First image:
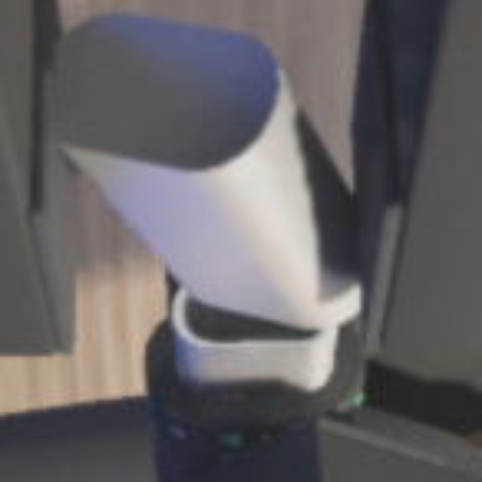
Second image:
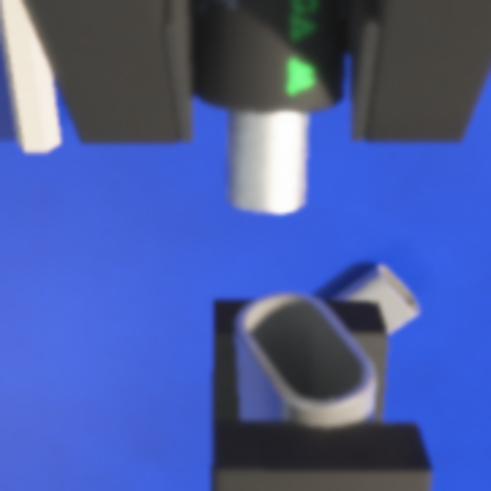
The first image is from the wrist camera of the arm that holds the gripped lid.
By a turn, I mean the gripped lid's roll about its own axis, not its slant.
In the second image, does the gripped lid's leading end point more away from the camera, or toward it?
toward

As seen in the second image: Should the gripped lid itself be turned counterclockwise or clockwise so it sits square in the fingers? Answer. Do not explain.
clockwise

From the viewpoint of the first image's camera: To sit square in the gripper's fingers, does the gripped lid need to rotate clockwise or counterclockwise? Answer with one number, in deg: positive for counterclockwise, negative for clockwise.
+24
